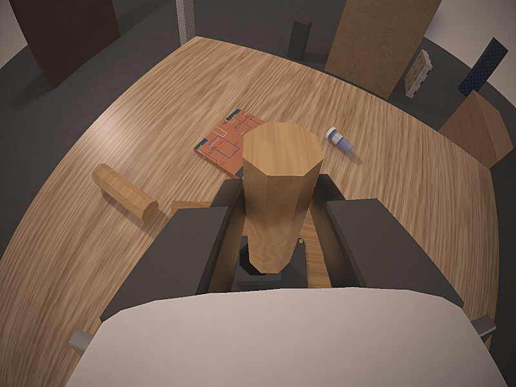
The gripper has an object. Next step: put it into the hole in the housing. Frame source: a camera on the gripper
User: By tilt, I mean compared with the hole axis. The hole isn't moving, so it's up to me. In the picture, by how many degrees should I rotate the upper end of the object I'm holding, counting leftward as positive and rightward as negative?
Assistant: -5°

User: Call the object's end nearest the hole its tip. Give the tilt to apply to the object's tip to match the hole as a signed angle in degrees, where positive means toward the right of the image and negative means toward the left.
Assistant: -5°

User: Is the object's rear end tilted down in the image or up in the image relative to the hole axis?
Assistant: Up

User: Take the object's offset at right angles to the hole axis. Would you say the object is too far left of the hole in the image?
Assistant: No

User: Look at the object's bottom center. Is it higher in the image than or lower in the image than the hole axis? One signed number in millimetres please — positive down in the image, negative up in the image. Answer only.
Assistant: +4.0

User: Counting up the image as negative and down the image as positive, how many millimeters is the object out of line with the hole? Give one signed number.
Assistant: +4.0 mm
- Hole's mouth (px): (257, 258)
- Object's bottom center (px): (269, 254)
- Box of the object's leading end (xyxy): [249, 236, 289, 273]
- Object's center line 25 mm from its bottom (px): (270, 243)
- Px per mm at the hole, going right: 0.9
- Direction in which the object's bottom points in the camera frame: [-0.01, 0.59, 0.81]

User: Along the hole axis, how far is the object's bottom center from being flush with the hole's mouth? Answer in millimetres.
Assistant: Unclear from nearly end-on: roughly 18 to 46 mm. A look from the side would help.
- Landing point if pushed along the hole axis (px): (264, 261)
